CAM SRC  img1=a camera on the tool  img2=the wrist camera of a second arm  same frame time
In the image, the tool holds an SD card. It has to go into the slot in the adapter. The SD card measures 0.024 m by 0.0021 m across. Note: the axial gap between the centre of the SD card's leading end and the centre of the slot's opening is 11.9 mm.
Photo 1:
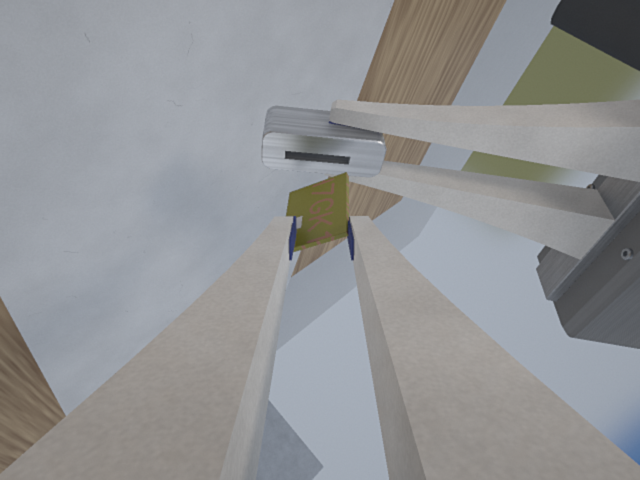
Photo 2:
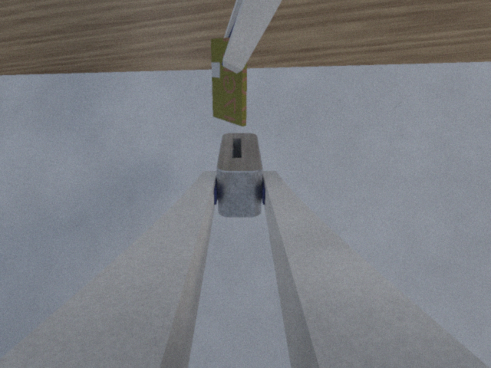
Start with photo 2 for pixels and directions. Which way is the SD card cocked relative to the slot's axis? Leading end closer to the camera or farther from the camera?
Closer
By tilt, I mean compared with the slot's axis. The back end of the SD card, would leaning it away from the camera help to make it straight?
No
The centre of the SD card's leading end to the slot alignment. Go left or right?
Right
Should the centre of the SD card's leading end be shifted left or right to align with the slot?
Right
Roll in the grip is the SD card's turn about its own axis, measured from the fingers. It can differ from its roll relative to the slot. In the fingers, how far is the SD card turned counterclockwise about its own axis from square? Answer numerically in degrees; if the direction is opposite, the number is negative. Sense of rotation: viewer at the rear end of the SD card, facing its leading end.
25.2
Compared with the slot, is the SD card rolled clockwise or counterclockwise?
Counterclockwise
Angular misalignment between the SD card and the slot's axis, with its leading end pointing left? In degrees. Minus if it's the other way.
0.4
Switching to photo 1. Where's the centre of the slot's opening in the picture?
[317, 157]
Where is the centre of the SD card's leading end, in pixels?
[318, 183]
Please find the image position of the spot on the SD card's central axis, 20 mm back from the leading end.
[315, 219]
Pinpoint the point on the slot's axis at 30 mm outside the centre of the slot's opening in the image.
[318, 208]
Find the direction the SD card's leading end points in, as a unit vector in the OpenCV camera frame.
[0.06, -0.71, 0.70]
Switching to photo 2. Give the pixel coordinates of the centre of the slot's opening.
[237, 147]
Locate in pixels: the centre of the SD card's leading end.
[228, 121]
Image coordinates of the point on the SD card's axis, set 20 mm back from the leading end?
[228, 70]
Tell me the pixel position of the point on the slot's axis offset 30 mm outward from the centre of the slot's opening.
[236, 75]
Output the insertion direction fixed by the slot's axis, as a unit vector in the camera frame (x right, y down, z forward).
[0.00, 0.90, 0.44]
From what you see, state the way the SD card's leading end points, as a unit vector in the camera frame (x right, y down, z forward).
[-0.01, 0.92, 0.38]
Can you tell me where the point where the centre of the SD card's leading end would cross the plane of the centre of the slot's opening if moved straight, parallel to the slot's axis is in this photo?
[228, 147]
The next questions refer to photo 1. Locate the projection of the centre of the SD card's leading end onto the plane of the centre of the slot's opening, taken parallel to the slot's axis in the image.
[318, 165]
